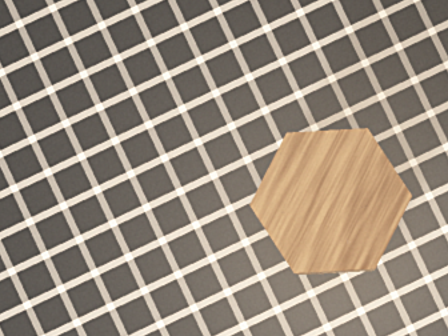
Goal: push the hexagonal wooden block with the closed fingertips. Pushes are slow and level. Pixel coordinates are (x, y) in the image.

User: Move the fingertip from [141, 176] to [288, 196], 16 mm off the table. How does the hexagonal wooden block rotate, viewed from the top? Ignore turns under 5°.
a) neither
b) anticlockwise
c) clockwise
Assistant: a
